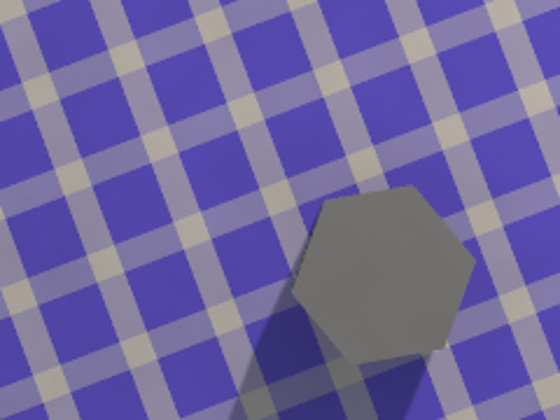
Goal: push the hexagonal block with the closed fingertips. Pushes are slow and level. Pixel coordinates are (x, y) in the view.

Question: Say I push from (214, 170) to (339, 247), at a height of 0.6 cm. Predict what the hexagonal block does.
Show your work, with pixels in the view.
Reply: In the view, it goes mostly right.
The center of mass is at (382, 272).
The push's line passes through the center of mass.
Pushing right, through the center of mass, slides it with almost no turn.
Answer: It slides along with almost no turn.
